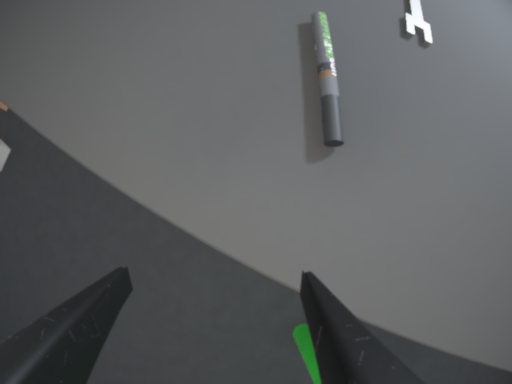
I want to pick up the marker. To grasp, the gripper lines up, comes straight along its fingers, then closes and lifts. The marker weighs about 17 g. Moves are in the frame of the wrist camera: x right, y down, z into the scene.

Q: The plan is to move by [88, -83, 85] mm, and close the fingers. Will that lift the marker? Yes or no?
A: Yes

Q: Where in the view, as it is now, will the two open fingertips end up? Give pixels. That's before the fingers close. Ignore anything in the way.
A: [291, 138] and [385, 142]

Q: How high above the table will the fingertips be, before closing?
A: 7 mm

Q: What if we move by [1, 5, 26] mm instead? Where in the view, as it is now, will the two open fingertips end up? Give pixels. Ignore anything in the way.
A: [152, 273] and [294, 276]

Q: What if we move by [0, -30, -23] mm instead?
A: [100, 222] and [313, 225]

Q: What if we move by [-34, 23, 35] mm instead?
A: [112, 289] and [233, 298]

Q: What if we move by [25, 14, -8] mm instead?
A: [174, 317] and [354, 314]

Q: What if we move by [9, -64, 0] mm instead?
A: [144, 142] and [321, 140]

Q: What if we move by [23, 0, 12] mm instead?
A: [180, 274] and [339, 272]

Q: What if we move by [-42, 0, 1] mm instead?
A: [67, 268] and [208, 281]
